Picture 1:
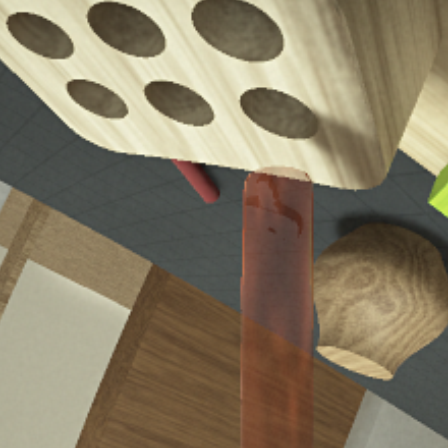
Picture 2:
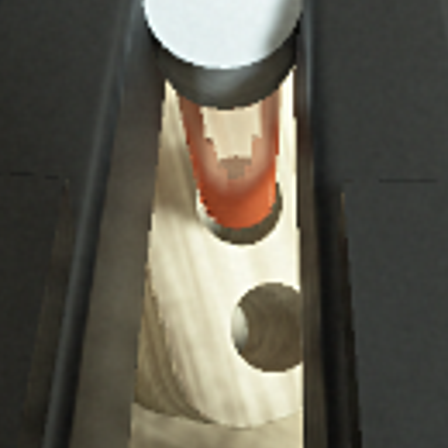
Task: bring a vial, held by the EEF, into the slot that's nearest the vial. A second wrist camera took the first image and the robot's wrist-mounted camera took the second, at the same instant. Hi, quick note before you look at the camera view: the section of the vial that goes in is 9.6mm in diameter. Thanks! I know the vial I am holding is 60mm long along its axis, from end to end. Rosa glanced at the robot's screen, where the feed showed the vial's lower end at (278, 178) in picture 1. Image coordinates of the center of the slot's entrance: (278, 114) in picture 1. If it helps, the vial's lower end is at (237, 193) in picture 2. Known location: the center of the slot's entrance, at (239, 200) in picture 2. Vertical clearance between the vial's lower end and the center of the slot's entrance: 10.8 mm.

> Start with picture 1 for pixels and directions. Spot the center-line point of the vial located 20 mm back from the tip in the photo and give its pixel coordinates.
(277, 316)

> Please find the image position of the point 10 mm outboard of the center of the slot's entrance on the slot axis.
(252, 167)

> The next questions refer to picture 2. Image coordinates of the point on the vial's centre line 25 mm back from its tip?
(232, 136)

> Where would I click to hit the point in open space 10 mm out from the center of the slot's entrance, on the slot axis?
(267, 190)

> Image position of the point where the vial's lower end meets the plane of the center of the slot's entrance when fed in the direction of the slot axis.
(209, 204)

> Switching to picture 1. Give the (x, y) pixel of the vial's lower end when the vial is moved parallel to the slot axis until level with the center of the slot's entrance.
(306, 120)

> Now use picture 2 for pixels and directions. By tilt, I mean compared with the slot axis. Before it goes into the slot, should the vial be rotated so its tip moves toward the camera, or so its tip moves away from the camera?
It should be rotated so its tip moves toward the camera.

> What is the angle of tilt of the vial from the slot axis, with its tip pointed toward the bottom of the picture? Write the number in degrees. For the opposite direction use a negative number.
12.8

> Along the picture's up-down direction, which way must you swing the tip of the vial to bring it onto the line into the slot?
Upward

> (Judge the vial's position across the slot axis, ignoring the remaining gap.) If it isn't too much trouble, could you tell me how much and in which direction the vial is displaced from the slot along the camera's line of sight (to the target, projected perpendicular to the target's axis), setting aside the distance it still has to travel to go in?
4.4 mm toward the camera

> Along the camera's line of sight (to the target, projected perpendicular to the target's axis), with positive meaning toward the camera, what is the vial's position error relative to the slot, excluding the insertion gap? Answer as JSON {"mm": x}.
{"mm": 4.4}

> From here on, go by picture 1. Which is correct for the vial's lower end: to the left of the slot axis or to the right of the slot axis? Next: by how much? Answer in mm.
4.1 mm right

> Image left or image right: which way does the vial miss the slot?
Image right
